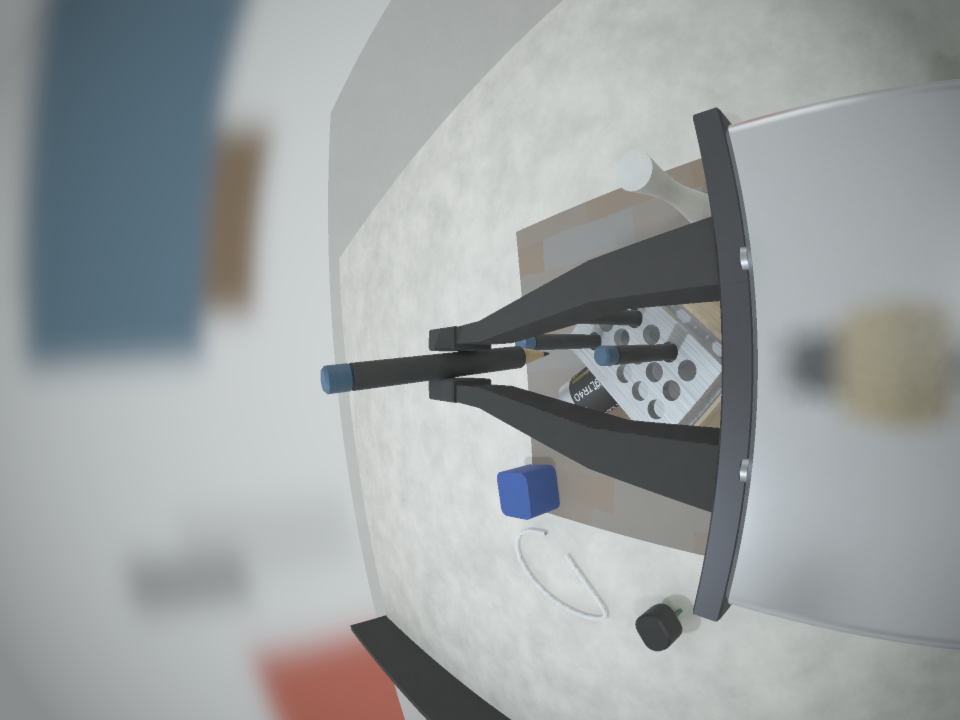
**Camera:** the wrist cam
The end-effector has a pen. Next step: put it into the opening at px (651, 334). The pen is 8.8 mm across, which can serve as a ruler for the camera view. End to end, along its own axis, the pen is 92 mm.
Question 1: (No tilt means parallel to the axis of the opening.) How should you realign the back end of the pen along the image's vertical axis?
Tilt it up

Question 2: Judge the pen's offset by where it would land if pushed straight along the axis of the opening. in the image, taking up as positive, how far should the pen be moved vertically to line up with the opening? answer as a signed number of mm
+8.1 mm

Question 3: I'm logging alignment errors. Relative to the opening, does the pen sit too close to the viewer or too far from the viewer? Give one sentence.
It sits too far from the viewer.

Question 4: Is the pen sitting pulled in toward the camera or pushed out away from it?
Pushed out away from the camera, 1.3 mm.
